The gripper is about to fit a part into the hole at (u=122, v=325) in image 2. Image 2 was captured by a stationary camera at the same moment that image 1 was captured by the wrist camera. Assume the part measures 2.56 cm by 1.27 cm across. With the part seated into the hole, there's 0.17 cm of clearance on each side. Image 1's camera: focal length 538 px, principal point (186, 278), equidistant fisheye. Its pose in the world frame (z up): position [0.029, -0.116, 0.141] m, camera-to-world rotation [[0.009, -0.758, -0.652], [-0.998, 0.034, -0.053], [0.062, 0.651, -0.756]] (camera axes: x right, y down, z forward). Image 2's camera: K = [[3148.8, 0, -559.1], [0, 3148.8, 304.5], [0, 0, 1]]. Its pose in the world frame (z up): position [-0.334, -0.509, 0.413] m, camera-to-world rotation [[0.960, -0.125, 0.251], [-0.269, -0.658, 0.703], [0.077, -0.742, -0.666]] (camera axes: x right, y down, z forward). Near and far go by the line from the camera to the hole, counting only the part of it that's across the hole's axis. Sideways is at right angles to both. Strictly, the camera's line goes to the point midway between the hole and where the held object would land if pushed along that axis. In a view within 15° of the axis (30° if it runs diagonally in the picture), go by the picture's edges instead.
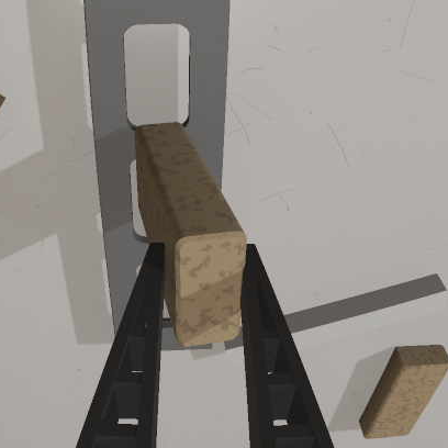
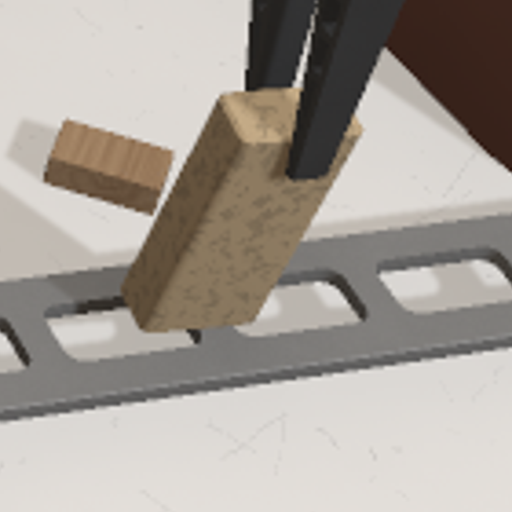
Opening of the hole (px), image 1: (159, 202)
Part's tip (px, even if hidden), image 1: (159, 167)
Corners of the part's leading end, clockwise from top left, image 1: (136, 127), (180, 123), (180, 204), (140, 209)
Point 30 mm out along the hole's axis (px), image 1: (162, 269)
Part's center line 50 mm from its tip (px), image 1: (204, 279)
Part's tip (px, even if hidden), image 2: (186, 306)
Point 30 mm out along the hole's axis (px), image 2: (158, 207)
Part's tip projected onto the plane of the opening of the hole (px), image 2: (182, 317)
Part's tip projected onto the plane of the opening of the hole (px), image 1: (159, 162)
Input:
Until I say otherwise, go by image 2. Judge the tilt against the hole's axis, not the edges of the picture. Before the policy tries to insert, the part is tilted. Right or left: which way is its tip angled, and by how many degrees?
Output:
Left, 8 degrees
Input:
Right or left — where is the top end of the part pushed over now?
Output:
It is pushed over to the right.
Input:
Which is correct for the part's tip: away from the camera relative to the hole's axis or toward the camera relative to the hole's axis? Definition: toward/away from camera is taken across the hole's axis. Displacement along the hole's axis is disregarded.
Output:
Away
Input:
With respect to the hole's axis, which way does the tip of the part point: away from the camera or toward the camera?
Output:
Away
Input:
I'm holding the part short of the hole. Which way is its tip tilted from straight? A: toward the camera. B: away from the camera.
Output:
B
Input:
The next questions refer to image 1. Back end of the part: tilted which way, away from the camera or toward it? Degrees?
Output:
Toward the camera, 3°
